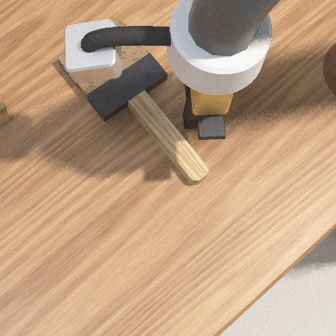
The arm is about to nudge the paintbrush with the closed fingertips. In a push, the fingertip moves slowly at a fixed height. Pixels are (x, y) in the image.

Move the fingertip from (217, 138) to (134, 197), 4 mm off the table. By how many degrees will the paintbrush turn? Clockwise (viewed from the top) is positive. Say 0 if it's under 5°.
38
